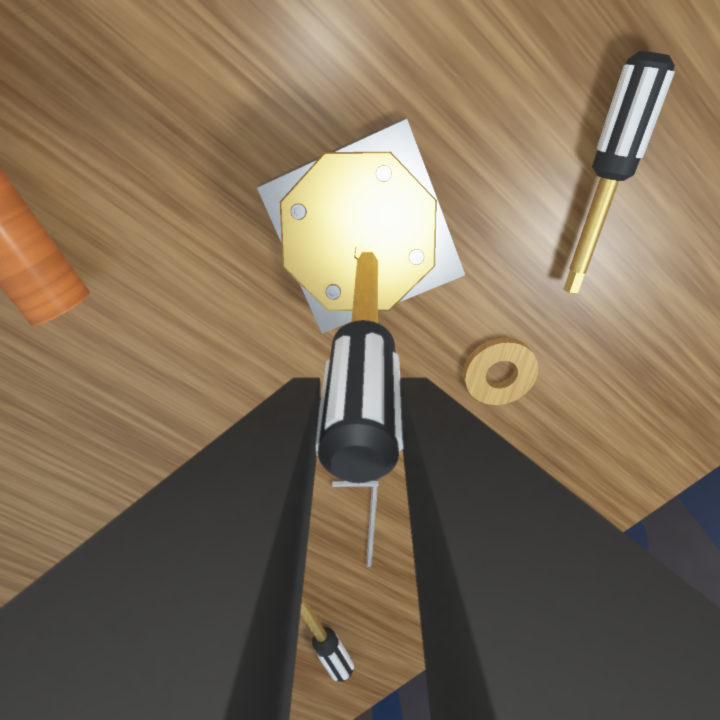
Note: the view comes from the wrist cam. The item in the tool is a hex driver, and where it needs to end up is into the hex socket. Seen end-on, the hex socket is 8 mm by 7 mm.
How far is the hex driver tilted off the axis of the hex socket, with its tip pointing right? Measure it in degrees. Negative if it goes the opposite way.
-1
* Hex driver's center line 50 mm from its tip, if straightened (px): [360, 274]

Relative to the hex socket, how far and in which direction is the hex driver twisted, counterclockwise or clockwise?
It's twisted 23° clockwise.
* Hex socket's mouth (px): [364, 253]

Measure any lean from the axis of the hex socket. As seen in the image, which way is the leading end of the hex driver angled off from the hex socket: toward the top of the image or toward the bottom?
top

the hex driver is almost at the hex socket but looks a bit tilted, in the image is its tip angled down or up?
its tip is angled up.
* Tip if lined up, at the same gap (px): [363, 254]

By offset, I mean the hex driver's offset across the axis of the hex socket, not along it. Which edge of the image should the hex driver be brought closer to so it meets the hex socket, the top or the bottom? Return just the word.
top

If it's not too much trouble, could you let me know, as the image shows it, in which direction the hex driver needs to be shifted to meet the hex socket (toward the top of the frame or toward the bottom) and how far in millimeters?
Toward the top of the frame, 1.8 mm
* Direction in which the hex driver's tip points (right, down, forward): [0.03, -0.58, 0.81]

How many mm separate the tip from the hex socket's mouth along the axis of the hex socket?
Unclear when looking along the axis: probably 0 to 21 mm. A look from the side would settle it.
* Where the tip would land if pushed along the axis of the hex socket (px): [368, 258]
